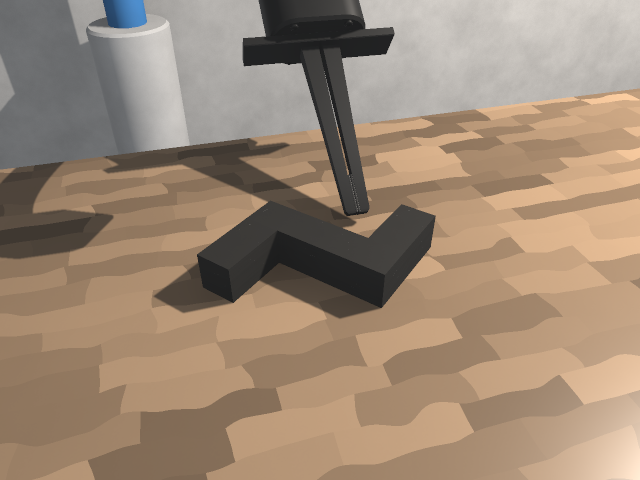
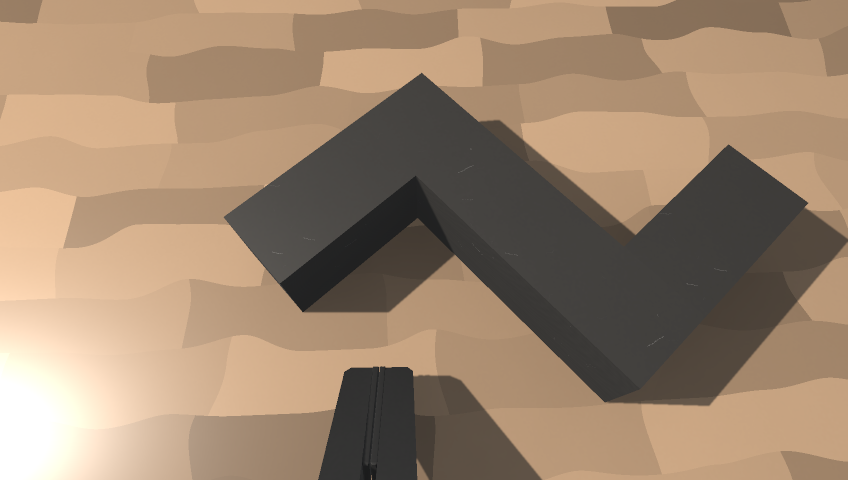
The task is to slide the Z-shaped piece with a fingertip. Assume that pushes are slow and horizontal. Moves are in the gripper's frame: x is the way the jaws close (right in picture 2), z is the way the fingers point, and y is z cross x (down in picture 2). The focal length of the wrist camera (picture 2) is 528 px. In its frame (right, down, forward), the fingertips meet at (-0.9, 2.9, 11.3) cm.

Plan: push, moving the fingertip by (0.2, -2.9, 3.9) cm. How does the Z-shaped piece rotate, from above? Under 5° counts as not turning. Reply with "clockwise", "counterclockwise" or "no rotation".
clockwise

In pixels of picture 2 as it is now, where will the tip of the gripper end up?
(391, 176)

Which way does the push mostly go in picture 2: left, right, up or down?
up

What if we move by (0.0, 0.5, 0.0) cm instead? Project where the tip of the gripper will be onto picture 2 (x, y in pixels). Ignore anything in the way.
(380, 389)

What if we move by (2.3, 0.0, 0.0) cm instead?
(487, 373)
